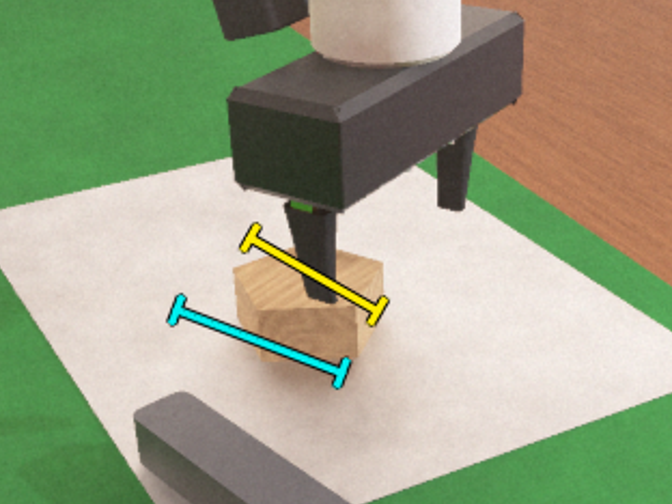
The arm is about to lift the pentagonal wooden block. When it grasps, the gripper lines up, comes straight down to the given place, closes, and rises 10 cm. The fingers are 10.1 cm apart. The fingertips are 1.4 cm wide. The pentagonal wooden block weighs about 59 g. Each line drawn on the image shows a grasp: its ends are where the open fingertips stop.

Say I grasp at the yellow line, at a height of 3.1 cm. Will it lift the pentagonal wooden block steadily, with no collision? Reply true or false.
false
